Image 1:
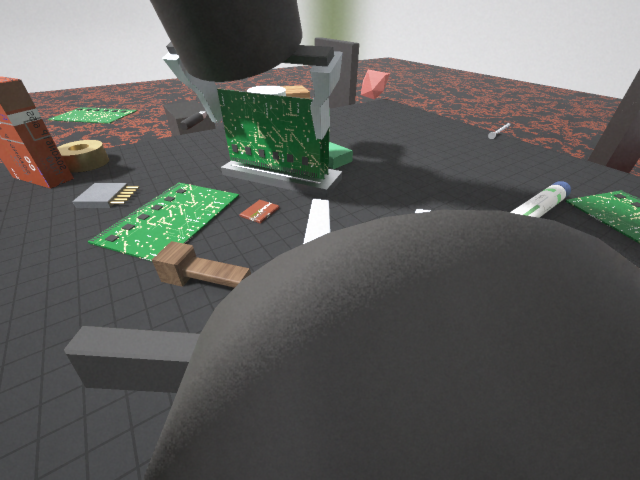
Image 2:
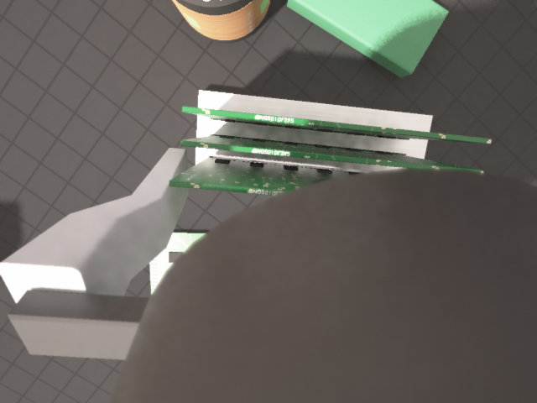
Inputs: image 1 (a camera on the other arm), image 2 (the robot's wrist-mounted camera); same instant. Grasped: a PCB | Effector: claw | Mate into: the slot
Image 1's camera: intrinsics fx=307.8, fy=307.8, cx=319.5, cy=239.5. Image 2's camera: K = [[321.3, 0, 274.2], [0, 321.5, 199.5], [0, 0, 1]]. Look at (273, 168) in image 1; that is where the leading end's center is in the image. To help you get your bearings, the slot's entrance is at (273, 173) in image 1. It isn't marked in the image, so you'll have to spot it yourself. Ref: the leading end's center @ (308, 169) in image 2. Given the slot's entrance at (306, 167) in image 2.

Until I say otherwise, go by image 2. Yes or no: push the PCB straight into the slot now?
Yes. It's lined up and straight, so push it straight in.
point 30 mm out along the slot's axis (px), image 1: (270, 140)
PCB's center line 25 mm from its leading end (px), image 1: (270, 141)
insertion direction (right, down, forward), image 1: [-0.01, 0.79, 0.61]
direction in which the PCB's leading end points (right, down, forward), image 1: [0.00, 0.79, 0.62]
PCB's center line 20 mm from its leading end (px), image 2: (315, 175)
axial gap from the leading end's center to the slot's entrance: 4.9 mm
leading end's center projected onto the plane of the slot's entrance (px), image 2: (307, 167)
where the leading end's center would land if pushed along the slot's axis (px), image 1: (273, 173)
